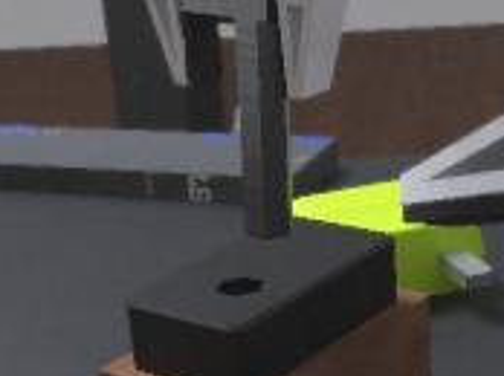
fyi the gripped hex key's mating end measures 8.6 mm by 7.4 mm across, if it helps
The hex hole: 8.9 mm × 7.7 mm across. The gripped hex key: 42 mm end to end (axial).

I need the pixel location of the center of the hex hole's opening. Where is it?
(239, 286)
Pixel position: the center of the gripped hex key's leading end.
(269, 232)
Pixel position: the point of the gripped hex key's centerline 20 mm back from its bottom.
(264, 114)
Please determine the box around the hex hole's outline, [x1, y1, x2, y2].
[216, 277, 263, 296]
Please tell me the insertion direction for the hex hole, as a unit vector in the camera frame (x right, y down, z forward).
[0.07, 0.92, 0.39]
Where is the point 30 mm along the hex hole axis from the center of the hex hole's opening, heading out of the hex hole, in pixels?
(223, 118)
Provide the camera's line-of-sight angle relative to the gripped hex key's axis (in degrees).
70
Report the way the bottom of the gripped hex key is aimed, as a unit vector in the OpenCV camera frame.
[0.03, 0.92, 0.39]
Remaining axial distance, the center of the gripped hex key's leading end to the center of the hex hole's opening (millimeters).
11.4 mm
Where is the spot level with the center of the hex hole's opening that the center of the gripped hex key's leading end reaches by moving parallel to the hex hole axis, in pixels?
(274, 294)
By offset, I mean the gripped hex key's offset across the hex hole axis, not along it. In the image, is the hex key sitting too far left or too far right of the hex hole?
Right
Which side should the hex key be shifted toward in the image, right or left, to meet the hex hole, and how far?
Left, 5.9 mm
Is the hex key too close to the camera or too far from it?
Too close
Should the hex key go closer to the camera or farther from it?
Farther
